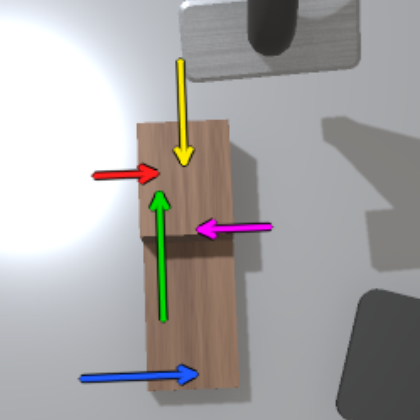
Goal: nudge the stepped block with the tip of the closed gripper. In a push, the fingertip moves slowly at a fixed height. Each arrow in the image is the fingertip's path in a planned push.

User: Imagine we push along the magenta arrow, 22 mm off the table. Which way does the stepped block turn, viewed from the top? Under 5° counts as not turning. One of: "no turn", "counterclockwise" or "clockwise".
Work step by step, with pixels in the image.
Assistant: The push goes from [269, 226] to [200, 229].
In the image, it goes mostly left.
The center of mass is at [187, 231].
The push's line passes through the center of mass.
Pushing left, through the center of mass, slides it with almost no turn.
Answer: no turn
